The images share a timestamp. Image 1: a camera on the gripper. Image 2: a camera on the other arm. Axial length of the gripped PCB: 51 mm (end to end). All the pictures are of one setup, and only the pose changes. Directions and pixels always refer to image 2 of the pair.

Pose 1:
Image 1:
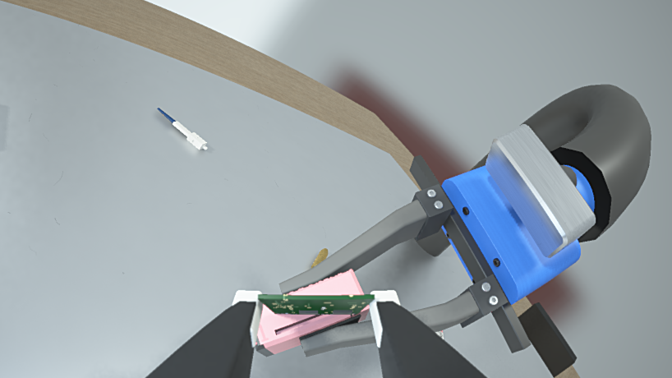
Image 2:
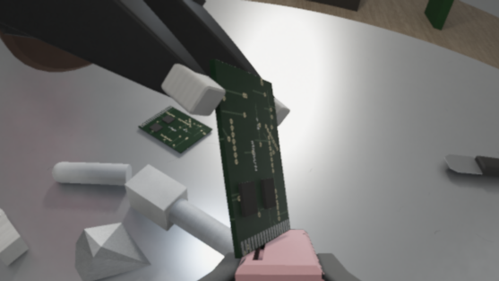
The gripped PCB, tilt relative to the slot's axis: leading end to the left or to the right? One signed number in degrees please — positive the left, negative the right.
-7

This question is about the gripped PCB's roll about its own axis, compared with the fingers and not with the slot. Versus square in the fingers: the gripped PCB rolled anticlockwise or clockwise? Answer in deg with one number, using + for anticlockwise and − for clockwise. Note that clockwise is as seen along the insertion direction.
0

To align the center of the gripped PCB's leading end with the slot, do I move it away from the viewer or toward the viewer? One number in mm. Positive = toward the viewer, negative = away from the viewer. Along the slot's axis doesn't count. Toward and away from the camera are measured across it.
-1.5
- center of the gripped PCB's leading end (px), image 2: [266, 242]

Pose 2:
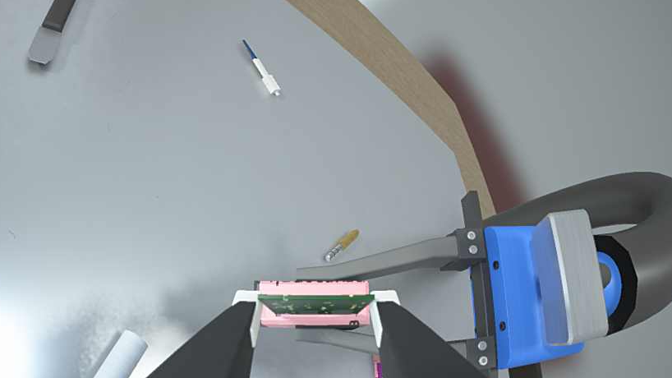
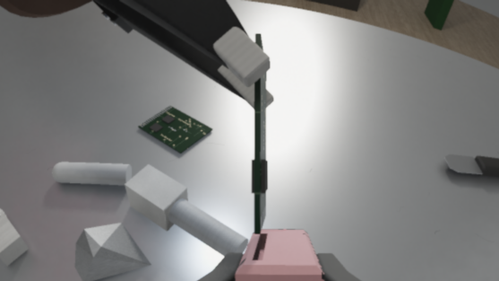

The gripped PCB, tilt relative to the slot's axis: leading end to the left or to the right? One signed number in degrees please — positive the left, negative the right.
0

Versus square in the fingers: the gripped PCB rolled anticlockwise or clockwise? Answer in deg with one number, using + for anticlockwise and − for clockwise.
0

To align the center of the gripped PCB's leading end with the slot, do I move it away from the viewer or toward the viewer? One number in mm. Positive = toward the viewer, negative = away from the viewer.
0.0
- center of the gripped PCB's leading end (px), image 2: [261, 223]

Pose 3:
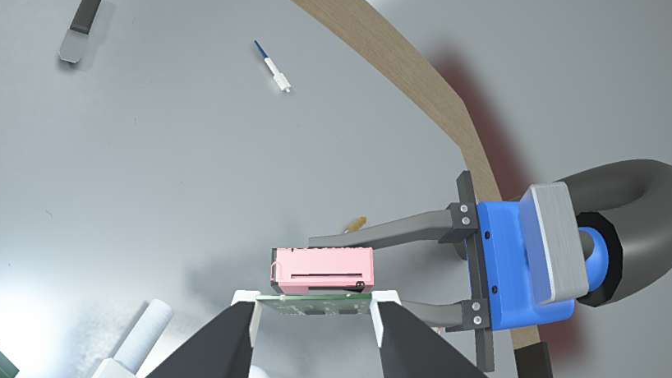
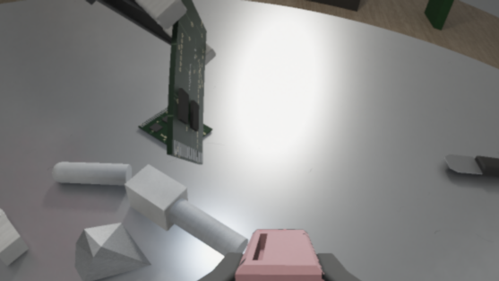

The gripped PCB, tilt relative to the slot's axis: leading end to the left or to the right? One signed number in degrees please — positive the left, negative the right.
1

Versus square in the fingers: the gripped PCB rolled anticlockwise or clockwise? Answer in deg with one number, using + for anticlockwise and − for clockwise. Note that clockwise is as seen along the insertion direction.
0

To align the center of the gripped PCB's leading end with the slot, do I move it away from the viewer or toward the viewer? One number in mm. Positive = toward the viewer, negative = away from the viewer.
4.4
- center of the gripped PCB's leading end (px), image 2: [187, 160]

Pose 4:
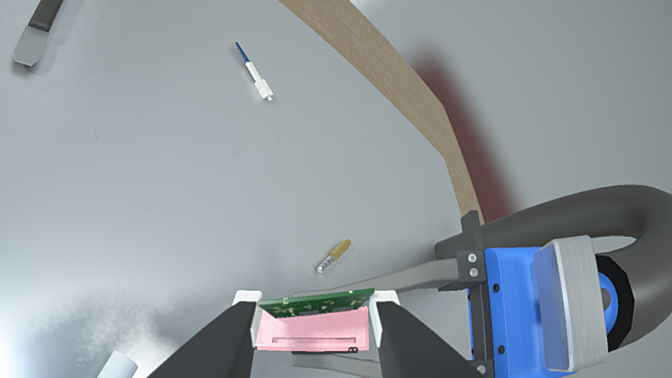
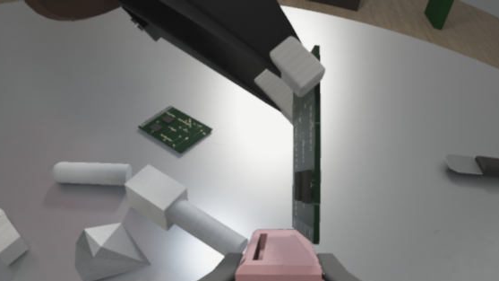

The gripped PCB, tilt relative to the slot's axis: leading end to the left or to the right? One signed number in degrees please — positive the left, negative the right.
0

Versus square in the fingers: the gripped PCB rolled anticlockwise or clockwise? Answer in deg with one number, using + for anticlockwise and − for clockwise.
6

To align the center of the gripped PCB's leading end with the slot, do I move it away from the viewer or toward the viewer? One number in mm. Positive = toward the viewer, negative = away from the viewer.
-0.7
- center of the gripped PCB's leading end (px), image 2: [303, 234]
